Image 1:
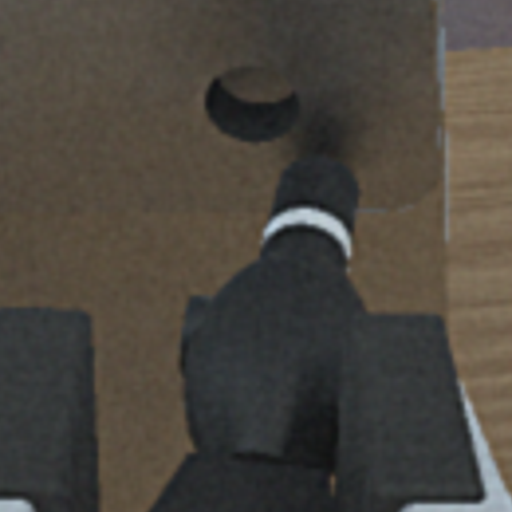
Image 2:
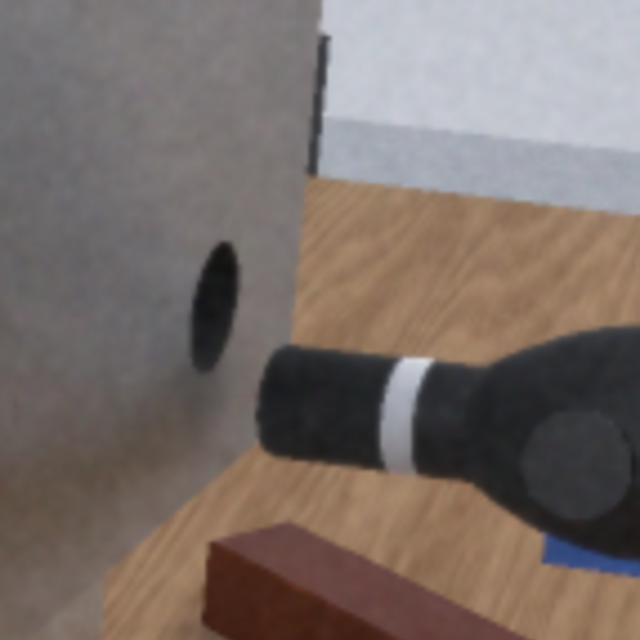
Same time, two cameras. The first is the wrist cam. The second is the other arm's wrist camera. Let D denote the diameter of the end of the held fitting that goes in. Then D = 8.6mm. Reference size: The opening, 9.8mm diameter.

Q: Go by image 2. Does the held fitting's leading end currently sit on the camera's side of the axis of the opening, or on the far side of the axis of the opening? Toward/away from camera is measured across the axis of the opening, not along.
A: Far side
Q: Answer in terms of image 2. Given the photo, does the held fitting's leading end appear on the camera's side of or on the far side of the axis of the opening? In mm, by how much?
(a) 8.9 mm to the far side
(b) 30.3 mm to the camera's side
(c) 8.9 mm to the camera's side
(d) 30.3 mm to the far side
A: a
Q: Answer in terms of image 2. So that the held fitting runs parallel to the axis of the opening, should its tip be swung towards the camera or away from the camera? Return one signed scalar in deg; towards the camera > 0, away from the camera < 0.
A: 4
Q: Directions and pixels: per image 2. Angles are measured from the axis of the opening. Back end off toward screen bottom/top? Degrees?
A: Toward screen top, 4°
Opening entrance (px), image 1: (251, 105)
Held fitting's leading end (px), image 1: (318, 188)
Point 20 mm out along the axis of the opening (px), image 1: (228, 234)
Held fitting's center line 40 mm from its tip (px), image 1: (261, 464)
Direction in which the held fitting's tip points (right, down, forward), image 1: [0.14, -0.54, 0.83]
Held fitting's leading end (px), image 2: (276, 400)
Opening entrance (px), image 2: (214, 307)
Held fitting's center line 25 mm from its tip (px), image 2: (607, 440)
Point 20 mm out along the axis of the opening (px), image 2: (485, 355)
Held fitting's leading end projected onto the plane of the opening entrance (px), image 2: (237, 393)
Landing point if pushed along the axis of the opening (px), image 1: (321, 169)
